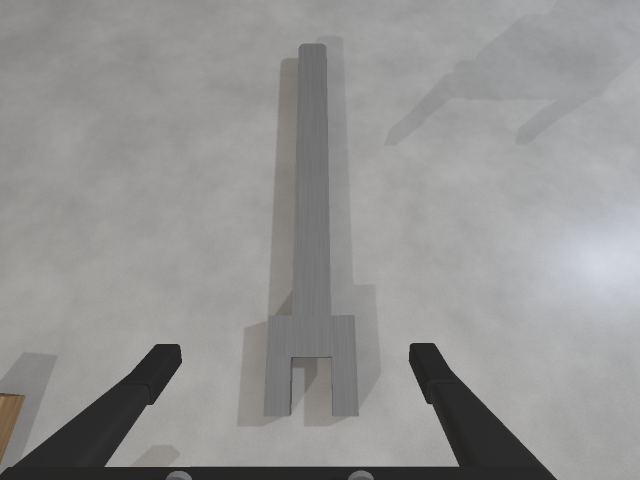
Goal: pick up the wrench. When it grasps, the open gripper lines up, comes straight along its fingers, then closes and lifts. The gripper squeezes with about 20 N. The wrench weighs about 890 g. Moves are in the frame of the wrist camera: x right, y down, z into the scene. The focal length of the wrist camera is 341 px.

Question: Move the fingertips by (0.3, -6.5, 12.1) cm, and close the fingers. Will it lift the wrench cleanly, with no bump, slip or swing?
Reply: Yes

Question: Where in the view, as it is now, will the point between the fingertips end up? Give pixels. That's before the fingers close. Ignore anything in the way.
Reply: (311, 206)

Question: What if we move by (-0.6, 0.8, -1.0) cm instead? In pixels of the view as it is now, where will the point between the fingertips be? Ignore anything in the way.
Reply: (274, 387)

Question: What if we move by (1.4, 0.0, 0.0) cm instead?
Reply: (334, 353)

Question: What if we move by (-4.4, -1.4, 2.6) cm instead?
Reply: (200, 300)

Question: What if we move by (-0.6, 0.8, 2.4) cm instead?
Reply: (284, 352)
